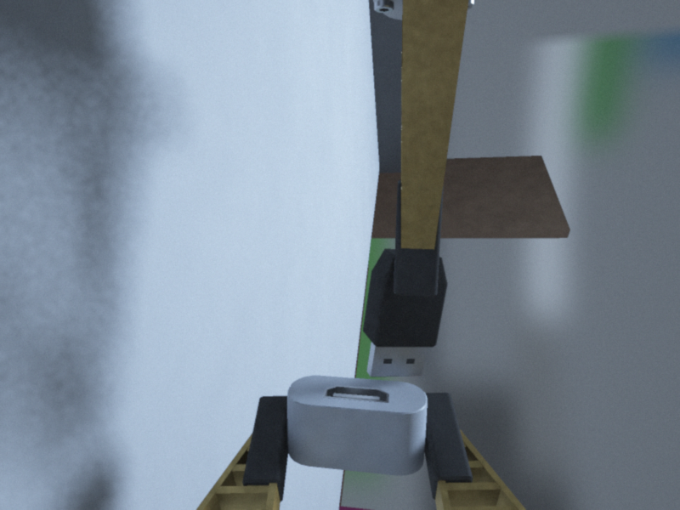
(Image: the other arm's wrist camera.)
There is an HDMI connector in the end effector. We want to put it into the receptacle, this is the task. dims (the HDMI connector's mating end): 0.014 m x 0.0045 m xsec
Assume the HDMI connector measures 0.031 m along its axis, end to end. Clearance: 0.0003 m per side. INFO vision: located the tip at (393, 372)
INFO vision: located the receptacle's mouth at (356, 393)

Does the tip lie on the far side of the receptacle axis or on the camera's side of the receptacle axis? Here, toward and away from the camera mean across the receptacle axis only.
far side
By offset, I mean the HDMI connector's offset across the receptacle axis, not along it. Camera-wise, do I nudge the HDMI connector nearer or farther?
nearer
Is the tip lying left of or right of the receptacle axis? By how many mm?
8.9 mm right
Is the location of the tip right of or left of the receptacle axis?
right
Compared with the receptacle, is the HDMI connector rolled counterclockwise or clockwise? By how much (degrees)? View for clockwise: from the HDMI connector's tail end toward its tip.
24° counterclockwise
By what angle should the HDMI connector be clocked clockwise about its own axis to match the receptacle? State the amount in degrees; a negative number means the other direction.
+24
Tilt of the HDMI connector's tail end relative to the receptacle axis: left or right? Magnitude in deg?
7° right
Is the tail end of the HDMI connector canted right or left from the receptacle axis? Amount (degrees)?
7° right
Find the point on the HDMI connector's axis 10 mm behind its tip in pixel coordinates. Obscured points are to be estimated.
(399, 335)
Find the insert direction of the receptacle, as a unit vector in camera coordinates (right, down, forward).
[-0.01, 0.98, 0.21]
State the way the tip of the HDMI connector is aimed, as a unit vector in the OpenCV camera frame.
[-0.13, 0.97, 0.20]
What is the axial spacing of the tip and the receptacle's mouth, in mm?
2.6
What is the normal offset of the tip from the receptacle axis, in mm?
11.1
